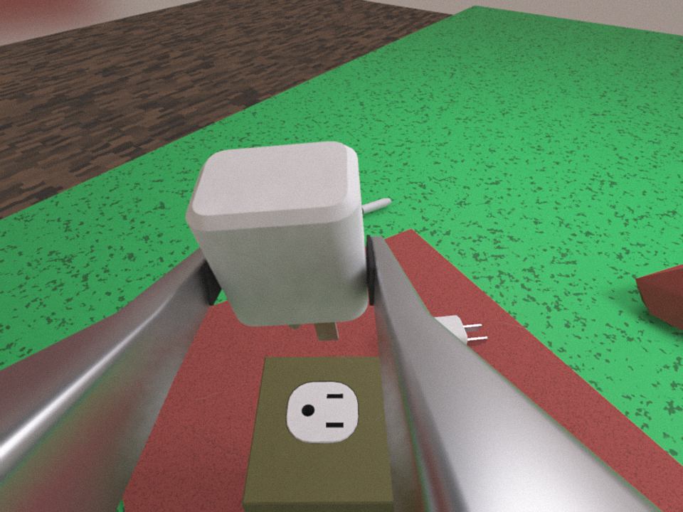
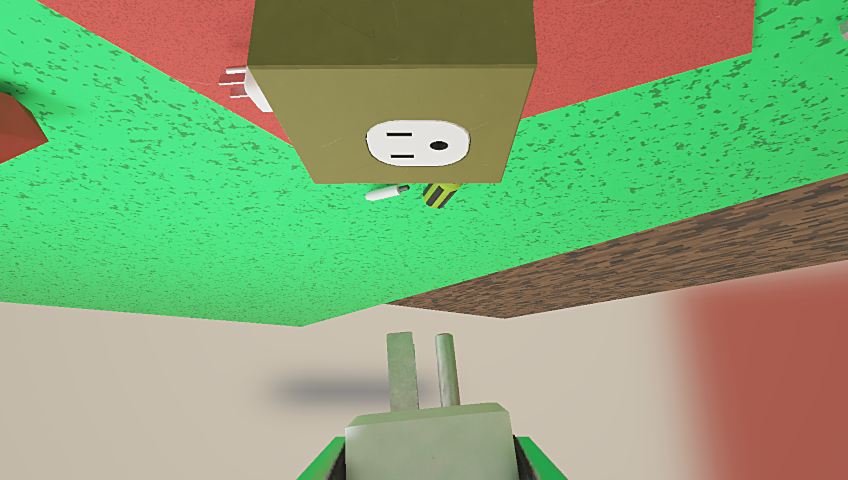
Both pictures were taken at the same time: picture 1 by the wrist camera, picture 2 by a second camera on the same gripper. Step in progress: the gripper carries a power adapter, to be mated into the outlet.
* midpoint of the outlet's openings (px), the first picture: [322, 410]
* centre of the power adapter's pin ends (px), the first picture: [313, 322]
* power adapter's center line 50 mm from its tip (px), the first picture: [282, 209]
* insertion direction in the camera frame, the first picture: [0.00, 0.73, 0.68]
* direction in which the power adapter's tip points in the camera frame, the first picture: [0.09, 0.64, 0.76]
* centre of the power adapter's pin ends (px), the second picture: [420, 337]
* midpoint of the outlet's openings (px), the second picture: [418, 145]
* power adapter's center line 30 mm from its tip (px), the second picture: [431, 464]
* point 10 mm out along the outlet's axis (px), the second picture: [418, 177]
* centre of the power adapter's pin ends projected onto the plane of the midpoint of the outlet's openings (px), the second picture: [422, 148]
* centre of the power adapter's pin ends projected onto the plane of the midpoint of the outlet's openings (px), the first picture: [320, 406]
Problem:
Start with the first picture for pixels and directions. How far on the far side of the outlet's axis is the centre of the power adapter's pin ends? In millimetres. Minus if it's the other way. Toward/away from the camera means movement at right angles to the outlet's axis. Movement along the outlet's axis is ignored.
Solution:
1.6
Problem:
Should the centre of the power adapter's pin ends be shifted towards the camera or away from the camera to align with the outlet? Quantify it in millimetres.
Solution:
towards, 1.6 mm
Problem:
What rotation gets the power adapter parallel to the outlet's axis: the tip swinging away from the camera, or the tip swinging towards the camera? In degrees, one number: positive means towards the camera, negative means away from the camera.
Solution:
7
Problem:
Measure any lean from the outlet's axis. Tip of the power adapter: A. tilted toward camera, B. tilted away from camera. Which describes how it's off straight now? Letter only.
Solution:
B
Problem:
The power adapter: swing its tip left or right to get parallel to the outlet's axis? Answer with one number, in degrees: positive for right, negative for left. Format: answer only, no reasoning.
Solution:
-6
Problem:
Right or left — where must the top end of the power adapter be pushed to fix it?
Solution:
It must be pushed to the right.
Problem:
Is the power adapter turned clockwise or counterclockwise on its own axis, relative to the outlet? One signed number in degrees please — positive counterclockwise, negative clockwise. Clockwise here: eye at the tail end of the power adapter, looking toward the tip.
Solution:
0
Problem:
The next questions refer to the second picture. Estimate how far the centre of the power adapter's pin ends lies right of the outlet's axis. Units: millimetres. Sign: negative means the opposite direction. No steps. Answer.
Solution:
1.0
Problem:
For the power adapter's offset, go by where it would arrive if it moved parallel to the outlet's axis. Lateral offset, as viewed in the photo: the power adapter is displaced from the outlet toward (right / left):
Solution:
Right
